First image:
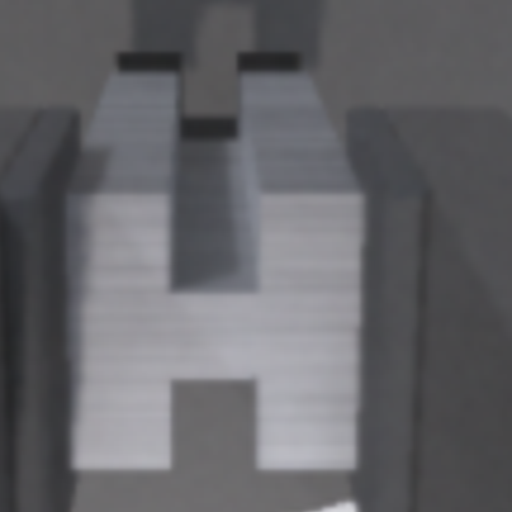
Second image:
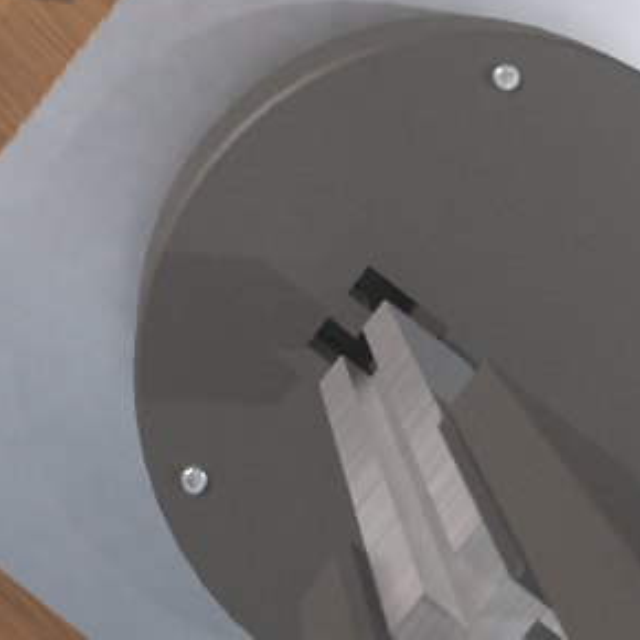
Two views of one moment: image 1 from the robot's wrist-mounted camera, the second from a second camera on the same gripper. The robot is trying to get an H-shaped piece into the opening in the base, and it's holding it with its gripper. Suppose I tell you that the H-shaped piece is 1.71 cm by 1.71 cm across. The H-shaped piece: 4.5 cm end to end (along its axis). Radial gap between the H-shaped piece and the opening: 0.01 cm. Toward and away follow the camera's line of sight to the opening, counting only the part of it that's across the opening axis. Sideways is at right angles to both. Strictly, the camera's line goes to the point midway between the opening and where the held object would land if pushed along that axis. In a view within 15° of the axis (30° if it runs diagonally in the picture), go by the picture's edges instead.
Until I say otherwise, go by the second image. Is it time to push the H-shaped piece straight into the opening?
Yes. It's lined up and straight, so guide it straight in.
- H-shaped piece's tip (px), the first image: (209, 169)
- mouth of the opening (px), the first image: (209, 143)
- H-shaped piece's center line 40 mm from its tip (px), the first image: (213, 308)
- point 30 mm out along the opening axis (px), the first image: (209, 222)
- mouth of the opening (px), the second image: (377, 336)
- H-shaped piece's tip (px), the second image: (394, 374)
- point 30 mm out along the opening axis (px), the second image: (430, 454)
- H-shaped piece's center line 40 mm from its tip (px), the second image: (484, 582)
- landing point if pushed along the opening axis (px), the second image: (377, 336)
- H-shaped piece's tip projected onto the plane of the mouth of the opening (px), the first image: (209, 143)
